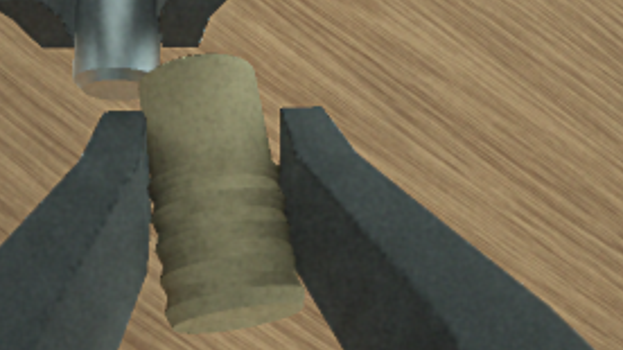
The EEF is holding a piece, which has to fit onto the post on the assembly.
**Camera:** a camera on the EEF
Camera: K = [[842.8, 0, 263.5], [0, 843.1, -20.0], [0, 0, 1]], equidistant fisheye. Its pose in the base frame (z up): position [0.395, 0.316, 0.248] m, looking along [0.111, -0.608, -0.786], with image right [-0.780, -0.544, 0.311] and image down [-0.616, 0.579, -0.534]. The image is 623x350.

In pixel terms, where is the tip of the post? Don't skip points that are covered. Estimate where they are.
(116, 90)

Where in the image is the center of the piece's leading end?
(196, 81)

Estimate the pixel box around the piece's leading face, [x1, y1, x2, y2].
[138, 52, 254, 106]

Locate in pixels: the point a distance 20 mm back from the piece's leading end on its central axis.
(212, 178)

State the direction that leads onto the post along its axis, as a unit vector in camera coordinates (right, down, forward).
[-0.05, -0.91, 0.42]

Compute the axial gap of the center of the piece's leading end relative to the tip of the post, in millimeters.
2.2

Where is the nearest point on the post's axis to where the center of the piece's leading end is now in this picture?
(116, 100)

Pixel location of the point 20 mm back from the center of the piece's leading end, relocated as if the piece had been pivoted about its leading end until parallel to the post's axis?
(198, 183)

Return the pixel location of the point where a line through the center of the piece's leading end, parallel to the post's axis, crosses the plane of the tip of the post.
(196, 70)

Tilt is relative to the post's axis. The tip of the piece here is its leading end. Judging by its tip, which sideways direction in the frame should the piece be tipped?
Right

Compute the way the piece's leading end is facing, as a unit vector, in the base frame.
[0.71, -0.70, -0.02]

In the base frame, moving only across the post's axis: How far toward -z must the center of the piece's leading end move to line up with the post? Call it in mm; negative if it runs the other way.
16.1

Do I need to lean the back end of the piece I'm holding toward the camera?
No.

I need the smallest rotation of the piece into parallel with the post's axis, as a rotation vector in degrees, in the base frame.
[-7, -7, -5]

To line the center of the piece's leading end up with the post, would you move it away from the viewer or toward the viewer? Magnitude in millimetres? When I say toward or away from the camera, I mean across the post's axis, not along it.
13.2 mm away

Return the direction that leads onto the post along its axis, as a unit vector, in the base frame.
[0.64, -0.75, 0.14]
